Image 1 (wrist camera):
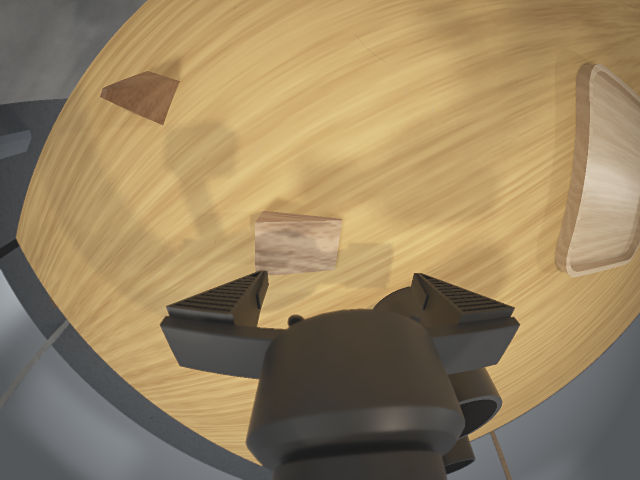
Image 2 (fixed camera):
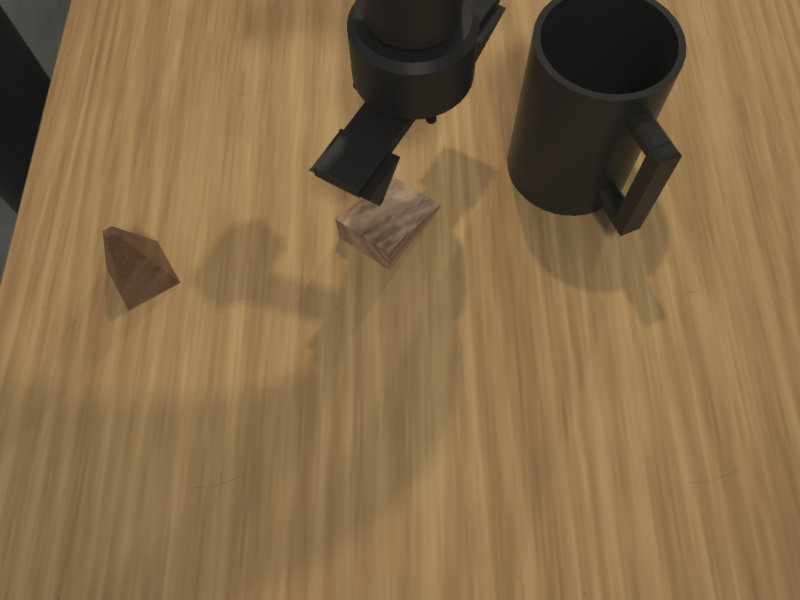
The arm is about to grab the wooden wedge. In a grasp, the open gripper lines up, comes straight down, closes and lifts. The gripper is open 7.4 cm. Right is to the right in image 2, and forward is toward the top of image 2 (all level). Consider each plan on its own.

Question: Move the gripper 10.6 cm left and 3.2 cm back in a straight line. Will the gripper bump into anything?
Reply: No.

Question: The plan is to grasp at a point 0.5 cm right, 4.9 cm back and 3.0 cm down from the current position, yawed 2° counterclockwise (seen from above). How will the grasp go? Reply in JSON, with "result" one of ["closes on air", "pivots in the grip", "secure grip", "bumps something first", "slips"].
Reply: {"result": "closes on air"}

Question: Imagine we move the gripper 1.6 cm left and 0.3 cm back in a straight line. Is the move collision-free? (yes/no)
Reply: yes

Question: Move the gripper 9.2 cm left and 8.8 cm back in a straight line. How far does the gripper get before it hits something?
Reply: All the way
